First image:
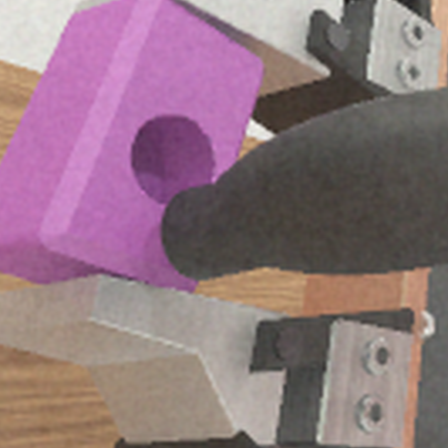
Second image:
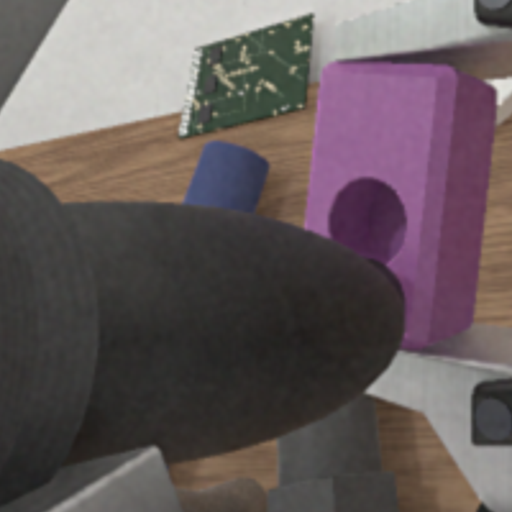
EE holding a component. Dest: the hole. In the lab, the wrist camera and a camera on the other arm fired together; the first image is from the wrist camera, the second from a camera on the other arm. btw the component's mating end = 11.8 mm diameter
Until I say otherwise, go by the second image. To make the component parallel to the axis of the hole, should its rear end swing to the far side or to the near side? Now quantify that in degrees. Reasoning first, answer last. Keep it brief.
Tip at [362, 305]
30 mm back along its center line: [209, 319]
If it were straight, that would be at [161, 357]
The difference has a component of 46.7 px to the near side
At about 8.77 px/mm, that's 46.7 / 8.77 = 5.3 mm
Its rear end leans asin(5.3 / 30) = 10° that way, so its tip points to the far side
Final answer: 10 deg to the far side

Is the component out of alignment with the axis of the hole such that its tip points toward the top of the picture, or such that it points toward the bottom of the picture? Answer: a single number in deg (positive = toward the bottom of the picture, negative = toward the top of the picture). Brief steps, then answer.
Tip at [362, 305]
30 mm back along its center line: [209, 319]
If it were straight, that would be at [161, 357]
The difference has a component of 32.1 px toward the top of the picture
At about 12.5 px/mm, that's 32.1 / 12.5 = 2.6 mm
Its rear end leans asin(2.6 / 30) = 5° that way, so its tip points toward the bottom of the picture
Final answer: 5
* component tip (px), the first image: [195, 234]
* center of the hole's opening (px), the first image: [176, 159]
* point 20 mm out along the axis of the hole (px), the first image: [292, 133]
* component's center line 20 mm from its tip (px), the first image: [337, 202]
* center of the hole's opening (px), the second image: [366, 223]
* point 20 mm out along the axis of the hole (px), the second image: [259, 229]
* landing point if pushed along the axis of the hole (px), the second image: [379, 301]
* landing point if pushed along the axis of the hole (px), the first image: [173, 238]

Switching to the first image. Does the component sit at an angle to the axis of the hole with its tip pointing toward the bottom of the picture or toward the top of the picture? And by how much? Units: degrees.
2 deg down

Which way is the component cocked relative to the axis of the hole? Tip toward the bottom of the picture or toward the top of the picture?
down
